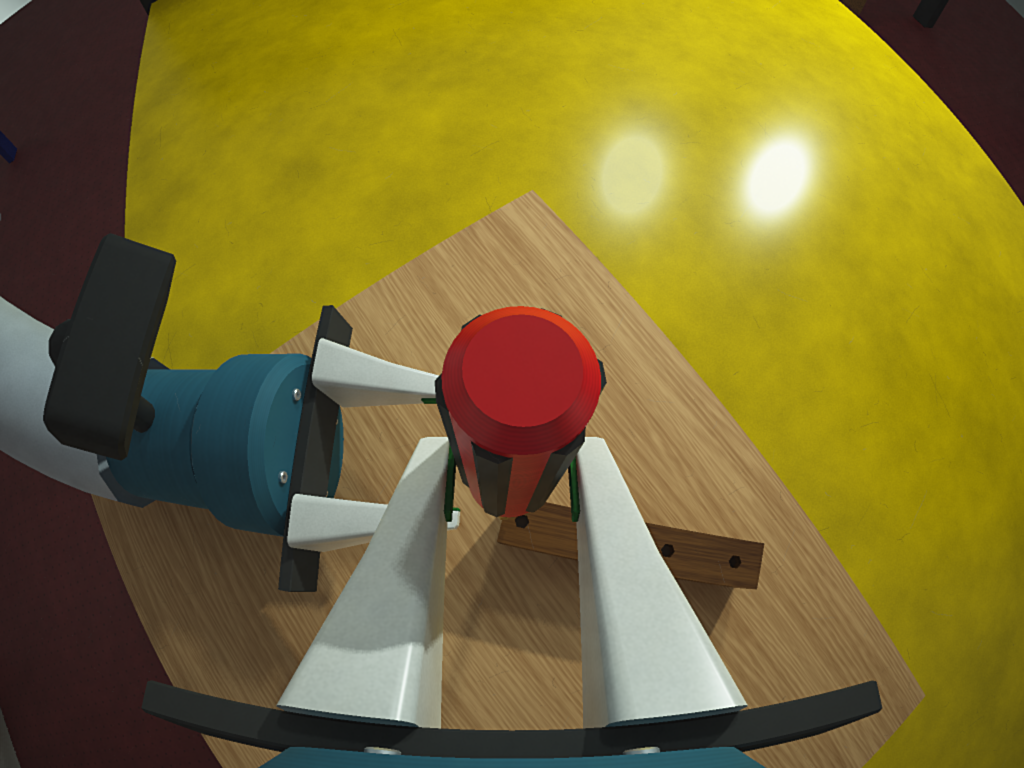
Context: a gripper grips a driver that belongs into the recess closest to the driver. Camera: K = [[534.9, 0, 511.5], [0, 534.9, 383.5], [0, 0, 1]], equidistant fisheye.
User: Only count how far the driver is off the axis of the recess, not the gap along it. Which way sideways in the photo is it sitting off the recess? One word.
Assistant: left
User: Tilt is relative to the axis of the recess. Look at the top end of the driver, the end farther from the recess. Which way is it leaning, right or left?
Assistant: Right
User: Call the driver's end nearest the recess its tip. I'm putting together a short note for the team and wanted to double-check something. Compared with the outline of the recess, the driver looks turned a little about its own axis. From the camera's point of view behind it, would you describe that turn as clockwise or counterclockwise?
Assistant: Counterclockwise
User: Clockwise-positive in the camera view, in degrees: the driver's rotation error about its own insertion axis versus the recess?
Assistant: -13°
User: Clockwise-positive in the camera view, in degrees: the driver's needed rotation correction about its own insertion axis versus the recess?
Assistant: 13°
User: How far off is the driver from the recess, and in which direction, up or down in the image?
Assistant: 2.6 mm up
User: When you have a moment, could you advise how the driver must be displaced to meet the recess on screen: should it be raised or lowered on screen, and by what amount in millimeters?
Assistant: Lowered, 2.6 mm
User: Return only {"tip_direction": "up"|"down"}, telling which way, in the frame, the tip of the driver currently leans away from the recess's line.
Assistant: {"tip_direction": "down"}
